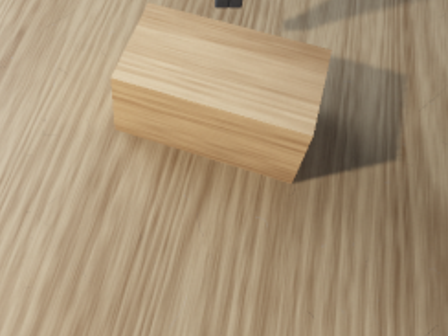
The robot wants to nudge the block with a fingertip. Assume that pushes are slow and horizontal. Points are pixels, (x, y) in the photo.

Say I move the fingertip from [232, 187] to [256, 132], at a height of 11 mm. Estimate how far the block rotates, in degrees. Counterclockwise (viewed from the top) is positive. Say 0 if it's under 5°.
22
